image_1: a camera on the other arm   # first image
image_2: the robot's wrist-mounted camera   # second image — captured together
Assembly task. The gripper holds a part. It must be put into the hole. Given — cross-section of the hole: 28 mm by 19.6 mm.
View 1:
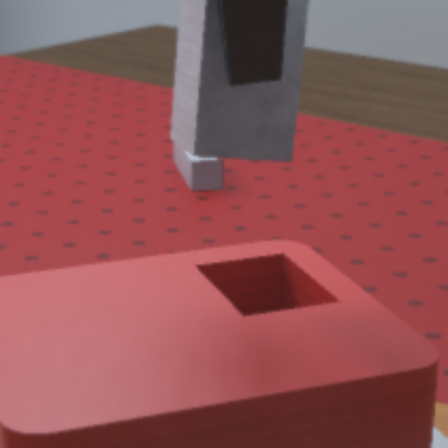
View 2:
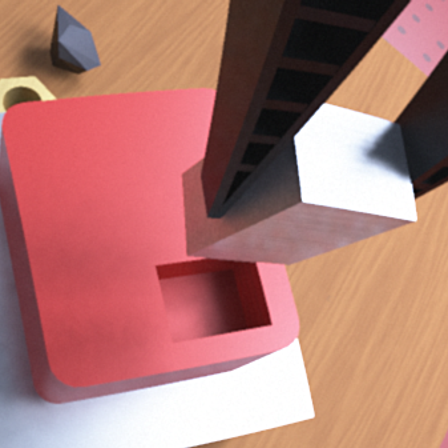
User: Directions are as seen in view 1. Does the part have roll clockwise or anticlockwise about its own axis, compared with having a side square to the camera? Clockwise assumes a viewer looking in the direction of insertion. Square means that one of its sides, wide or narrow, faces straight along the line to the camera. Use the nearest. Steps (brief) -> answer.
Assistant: Across its tip, its midline runs from [181, 147] to [274, 153]
Square to the camera, that would run from [180, 146] to [276, 154]
So it's rolled about 12° anticlockwise
=> Anticlockwise
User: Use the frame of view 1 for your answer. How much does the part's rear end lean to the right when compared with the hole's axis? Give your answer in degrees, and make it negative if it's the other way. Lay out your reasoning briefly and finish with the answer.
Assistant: Tip at [228, 150]
10 mm back along its center line: [233, 93]
If it were straight, that would be at [228, 95]
The difference has a component of 5.0 px to the right
At about 5.63 px/mm, that's 5.0 / 5.63 = 0.9 mm
Its rear end leans asin(0.9 / 10) = 5° that way, so its tip points to the left
=> 5
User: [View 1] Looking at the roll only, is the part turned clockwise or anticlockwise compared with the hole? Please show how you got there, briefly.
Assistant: Across its tip, its midline runs from [181, 147] to [274, 153]
Matched to the hole, that would run from [183, 148] to [272, 152]
So it's rolled about 9° clockwise
=> Clockwise
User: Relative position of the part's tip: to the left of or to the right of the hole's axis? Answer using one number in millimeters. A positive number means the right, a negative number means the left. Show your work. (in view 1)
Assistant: Tip at [228, 150], hole at [264, 282]
Gap along the axis ≈ 28.4 mm
Pushed straight in, it lands at [228, 295]
Its miss has a component of 35.7 px to the left
Scale that way ≈ 5.18 px/mm
Offset = 35.7 / 5.18 = 6.9 mm
=> -6.9
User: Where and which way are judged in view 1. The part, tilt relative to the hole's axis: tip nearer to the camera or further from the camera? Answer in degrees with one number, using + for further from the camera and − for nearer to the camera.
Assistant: -9
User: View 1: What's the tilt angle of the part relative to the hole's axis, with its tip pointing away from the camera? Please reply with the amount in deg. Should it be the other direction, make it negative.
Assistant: -9
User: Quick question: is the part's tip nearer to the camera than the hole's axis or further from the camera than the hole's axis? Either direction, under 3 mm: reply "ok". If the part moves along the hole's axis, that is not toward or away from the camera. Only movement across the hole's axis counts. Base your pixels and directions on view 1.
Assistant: Nearer
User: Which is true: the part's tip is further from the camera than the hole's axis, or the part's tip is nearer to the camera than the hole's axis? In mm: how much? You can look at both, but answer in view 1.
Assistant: Nearer, 6.7 mm
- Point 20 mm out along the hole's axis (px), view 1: [265, 184]
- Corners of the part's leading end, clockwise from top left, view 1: [170, 139], [259, 144], [292, 162], [193, 157]
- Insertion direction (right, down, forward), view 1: [0.02, 0.90, 0.43]
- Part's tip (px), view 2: [237, 220]
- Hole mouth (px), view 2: [215, 295]
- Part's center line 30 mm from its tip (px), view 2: [324, 176]
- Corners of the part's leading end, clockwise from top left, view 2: [181, 174], [281, 188], [288, 265], [186, 256]
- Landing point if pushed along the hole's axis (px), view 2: [193, 263]
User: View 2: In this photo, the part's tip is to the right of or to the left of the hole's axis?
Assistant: Left
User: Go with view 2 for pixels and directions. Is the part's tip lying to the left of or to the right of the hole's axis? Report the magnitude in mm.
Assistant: Left, 5.0 mm
